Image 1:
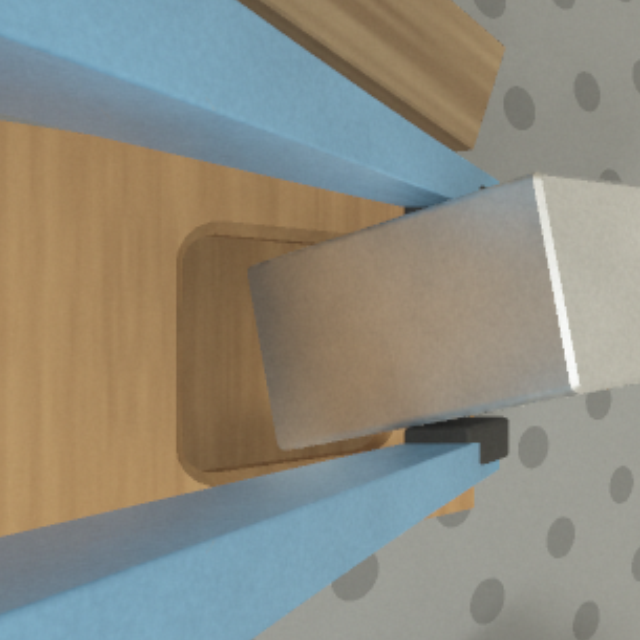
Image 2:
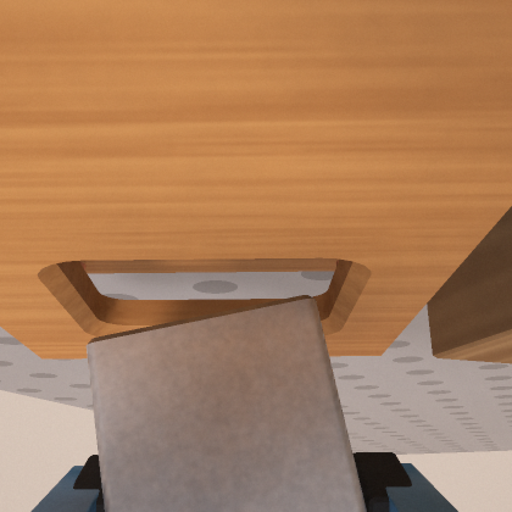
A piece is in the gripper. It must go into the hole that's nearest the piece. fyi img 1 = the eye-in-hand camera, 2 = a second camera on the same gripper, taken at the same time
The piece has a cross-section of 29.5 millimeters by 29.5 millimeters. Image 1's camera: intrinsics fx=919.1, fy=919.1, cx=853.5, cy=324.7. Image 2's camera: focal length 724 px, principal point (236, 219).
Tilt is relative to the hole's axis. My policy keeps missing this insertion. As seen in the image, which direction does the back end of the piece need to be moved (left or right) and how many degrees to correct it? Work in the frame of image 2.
Left, 10 degrees

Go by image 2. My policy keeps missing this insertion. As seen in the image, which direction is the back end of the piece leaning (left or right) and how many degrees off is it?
Right, 10 degrees

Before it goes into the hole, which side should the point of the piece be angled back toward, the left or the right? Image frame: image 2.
It should be angled back toward the right.

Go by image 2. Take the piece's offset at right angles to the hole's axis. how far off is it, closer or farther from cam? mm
farther, 4.0 mm

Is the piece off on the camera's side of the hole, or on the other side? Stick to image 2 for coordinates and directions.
the other side
